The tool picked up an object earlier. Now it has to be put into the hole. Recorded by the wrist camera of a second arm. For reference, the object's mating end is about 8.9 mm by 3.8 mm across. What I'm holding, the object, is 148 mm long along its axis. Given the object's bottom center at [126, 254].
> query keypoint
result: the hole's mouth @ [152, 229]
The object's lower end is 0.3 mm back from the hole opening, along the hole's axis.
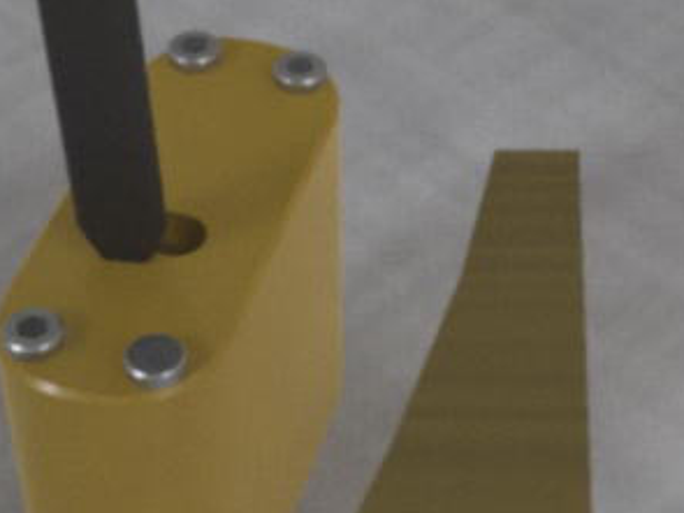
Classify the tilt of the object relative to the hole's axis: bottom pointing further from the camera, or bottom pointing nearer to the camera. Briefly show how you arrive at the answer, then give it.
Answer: If it were straight, the object would be seen about 46° from end-on
It's seen about 49° from end-on
Its top leans 49 - 46 = 3° further from the camera, so its bottom points nearer to the camera
Answer: Nearer
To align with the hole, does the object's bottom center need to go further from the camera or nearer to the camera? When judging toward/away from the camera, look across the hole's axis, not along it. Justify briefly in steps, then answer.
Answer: Bottom at [126, 254], hole at [152, 229]
Gap along the axis ≈ 0.3 mm
Pushed straight in, it lands at [127, 256]
Its miss has a component of 23.9 px nearer to the camera
Scale that way ≈ 6.99 px/mm
Offset = 23.9 / 6.99 = 3.4 mm
Answer: Further
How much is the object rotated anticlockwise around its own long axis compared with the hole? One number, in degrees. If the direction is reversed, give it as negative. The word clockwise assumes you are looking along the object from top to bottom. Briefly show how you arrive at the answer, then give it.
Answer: Across its bottom, its midline runs from [100, 252] to [153, 256]
Matched to the hole, that would run from [101, 250] to [152, 258]
So it's rolled about 7° anticlockwise
Answer: 7
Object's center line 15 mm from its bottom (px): [107, 133]
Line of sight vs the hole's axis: 47 deg
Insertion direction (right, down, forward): [-0.05, 0.70, 0.71]
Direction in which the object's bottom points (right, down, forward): [-0.01, 0.73, 0.68]
